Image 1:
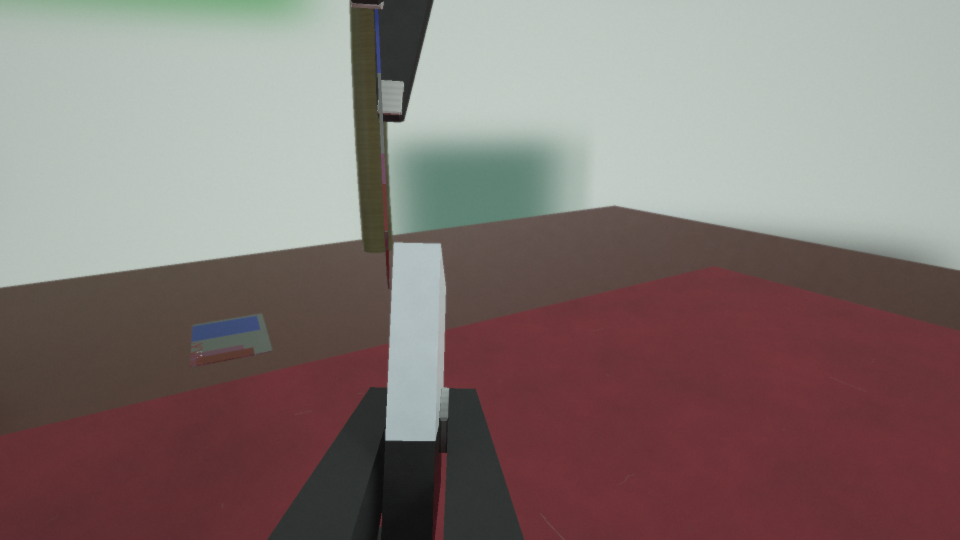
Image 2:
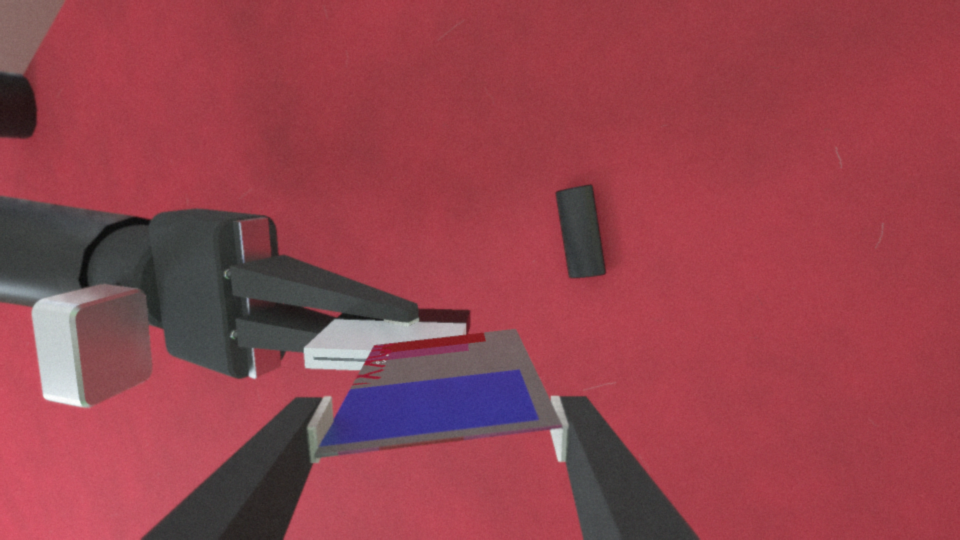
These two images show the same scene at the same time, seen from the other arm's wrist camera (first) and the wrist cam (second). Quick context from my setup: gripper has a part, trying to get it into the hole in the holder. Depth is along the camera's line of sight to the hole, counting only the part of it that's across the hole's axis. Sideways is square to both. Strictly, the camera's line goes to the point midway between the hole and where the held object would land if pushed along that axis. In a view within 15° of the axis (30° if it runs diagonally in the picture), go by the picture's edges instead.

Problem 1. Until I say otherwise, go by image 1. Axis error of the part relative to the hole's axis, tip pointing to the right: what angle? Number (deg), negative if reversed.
+5
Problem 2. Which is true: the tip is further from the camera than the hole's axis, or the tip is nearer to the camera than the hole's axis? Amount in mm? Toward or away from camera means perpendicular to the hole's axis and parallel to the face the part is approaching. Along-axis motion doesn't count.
Further, 29 mm
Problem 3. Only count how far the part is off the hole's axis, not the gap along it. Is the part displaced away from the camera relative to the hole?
Yes
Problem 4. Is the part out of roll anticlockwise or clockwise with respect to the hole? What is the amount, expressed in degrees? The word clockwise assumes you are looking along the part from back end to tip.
Anticlockwise, 6°
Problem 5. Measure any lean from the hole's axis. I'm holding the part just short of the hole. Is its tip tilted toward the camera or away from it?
Toward the camera.
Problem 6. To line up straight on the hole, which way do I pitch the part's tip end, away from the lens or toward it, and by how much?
Away from the lens, 8°
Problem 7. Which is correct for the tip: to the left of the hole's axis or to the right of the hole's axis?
Left
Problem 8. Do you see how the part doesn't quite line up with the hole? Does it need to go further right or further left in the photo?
It needs to go further right.
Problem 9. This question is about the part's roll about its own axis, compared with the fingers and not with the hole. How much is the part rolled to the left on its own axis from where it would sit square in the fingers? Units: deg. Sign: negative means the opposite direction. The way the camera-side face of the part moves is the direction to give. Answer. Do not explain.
-6
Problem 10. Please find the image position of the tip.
(387, 265)
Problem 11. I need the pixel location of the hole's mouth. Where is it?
(426, 270)
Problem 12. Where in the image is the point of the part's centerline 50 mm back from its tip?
(381, 118)
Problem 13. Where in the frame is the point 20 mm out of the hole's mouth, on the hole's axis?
(428, 191)
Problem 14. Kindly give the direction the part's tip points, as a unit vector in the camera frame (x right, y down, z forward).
[0.09, 0.95, -0.29]
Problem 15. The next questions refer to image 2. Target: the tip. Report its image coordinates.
(445, 337)
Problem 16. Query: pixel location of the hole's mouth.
(379, 360)
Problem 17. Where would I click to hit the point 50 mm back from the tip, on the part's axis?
(442, 383)
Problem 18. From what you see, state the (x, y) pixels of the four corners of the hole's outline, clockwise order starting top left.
(315, 356), (445, 361), (445, 365), (315, 360)
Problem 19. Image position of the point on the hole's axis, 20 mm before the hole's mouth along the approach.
(364, 383)
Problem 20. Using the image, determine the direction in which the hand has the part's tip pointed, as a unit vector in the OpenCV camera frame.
[-0.05, -0.13, 0.99]
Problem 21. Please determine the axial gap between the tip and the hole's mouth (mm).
6 mm
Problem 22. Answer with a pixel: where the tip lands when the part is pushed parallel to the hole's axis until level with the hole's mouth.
(447, 332)
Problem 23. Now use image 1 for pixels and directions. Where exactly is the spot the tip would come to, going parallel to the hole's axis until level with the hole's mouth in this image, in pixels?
(386, 284)
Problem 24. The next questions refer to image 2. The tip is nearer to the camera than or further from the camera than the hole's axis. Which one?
Nearer
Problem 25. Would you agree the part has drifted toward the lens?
Yes
